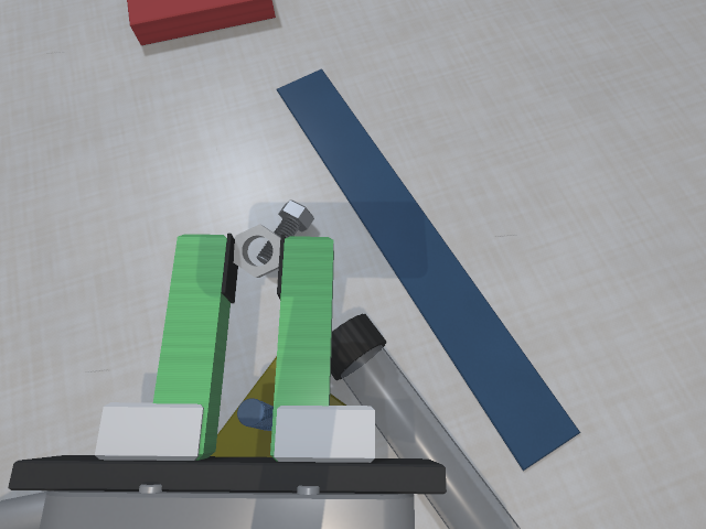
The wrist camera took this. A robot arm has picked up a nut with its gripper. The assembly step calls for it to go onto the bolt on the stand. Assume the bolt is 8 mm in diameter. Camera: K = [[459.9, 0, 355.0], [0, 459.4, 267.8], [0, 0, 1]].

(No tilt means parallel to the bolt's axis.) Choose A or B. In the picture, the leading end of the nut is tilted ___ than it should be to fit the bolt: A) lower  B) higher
B
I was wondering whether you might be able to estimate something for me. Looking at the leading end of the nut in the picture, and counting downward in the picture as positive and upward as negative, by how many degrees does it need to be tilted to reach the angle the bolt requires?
+21°
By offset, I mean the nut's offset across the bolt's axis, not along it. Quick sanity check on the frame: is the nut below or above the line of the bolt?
Above
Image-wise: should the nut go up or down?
Down
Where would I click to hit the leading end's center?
[262, 251]
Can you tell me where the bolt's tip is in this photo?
[250, 412]
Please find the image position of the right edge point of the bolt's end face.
[264, 412]
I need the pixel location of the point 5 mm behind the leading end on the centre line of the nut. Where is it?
[258, 251]
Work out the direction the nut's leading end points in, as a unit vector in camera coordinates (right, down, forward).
[0.00, 0.01, 1.00]
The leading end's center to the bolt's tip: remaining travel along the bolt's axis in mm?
Can't tell exactly when looking along the axis: roughly 8 to 23 mm. A side view would settle it.
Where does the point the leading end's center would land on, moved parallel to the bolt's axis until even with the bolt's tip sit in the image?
[271, 269]
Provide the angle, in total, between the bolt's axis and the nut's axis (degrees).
21
